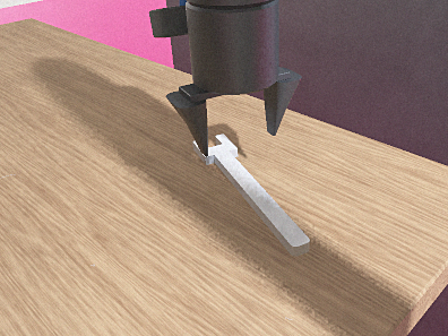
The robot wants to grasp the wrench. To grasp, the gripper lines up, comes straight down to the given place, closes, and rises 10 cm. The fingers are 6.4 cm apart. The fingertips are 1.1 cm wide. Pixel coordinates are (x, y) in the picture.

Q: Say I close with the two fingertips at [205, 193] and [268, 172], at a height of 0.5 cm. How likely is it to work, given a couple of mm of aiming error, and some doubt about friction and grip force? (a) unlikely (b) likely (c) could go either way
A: b
